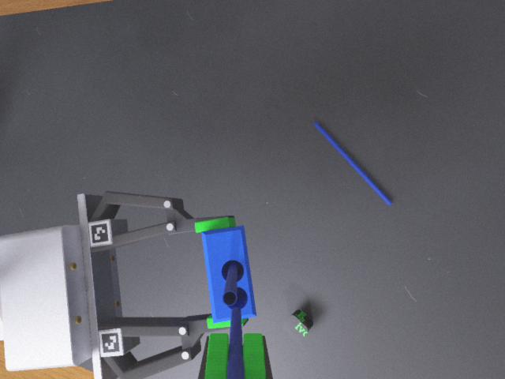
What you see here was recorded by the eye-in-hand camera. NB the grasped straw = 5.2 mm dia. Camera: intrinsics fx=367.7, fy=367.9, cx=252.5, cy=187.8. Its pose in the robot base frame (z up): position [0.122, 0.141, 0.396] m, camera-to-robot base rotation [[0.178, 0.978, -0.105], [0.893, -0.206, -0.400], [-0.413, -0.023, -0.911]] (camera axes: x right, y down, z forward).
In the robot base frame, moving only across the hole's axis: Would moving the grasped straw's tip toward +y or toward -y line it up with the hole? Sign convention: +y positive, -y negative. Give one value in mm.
1

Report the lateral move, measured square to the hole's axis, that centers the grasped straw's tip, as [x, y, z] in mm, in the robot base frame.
[-2.9, 0.5, -0.3]

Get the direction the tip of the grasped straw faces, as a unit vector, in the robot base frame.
[0.00, -0.46, -0.89]

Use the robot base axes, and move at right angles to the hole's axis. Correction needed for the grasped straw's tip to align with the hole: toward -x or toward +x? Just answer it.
-x

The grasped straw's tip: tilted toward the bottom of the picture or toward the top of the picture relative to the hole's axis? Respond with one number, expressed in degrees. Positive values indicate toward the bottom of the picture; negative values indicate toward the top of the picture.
0

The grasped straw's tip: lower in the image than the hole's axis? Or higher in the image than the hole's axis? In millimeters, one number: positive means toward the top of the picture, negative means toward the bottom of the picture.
-3

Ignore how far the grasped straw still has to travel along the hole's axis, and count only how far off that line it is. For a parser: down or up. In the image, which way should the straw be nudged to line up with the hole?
up

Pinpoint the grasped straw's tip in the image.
(236, 312)

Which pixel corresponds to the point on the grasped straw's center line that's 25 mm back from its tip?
(236, 324)

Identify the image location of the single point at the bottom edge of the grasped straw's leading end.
(236, 317)

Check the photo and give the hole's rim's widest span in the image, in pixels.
23

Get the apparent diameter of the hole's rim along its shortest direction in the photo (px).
23

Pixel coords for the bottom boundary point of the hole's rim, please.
(236, 310)

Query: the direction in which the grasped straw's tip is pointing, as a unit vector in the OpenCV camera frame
[-0.04, 0.11, 0.99]

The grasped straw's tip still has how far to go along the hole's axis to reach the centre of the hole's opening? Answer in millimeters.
Hard to tell from nearly end-on: probably 4 to 27 mm. A look from the side would settle it.

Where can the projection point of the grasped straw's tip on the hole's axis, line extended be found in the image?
(236, 306)

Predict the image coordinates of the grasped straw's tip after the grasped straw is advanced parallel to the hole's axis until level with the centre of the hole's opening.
(236, 303)

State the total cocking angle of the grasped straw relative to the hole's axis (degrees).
0
